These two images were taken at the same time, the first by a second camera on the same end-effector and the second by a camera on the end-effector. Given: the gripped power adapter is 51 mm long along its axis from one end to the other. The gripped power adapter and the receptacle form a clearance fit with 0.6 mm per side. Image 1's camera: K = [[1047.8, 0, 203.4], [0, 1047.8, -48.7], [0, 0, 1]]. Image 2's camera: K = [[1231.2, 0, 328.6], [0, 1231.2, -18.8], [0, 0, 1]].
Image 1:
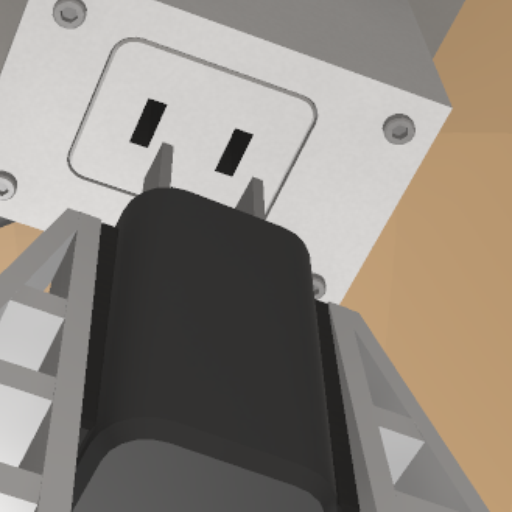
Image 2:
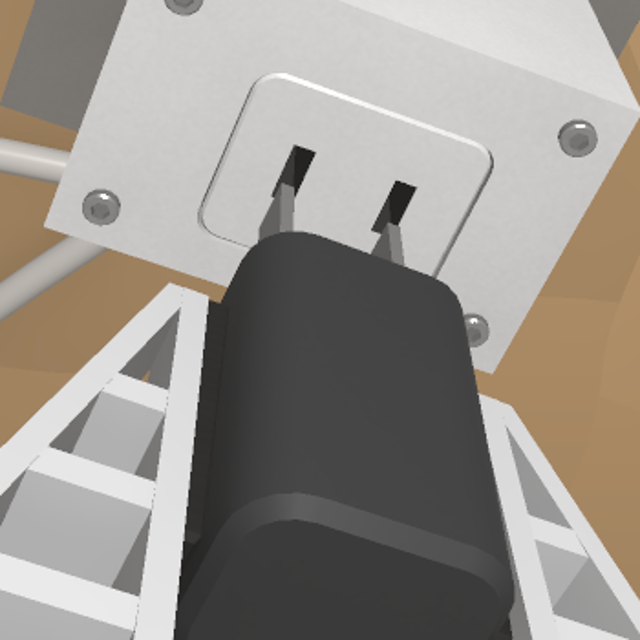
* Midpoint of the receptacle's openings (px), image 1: (191, 138)
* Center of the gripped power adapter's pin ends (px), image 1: (203, 178)
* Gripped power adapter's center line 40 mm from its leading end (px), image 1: (195, 425)
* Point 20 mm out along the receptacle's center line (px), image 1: (189, 230)
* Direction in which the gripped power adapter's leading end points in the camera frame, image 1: [0.02, -0.39, 0.92]
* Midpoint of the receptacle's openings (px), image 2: (343, 191)
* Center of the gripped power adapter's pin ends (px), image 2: (329, 225)
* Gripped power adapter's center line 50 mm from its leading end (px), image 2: (342, 615)
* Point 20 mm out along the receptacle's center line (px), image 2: (346, 299)
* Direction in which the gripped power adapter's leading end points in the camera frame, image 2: [-0.02, -0.39, 0.92]
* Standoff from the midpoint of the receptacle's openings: 8.1 mm
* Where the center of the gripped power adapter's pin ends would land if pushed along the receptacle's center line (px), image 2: (329, 185)
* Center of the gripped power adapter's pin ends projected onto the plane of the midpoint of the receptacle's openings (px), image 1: (203, 143)
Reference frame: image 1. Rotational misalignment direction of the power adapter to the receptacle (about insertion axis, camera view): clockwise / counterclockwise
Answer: clockwise
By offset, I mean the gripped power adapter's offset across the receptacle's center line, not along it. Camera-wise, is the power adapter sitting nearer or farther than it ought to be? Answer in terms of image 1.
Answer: farther
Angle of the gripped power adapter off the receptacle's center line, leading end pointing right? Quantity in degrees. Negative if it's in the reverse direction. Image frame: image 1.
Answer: 1
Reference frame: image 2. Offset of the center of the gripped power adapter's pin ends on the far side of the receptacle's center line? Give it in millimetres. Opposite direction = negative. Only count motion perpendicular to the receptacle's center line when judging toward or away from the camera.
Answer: -0.9
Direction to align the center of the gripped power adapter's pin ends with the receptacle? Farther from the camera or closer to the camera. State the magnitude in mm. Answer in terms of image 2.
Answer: Farther, 0.9 mm
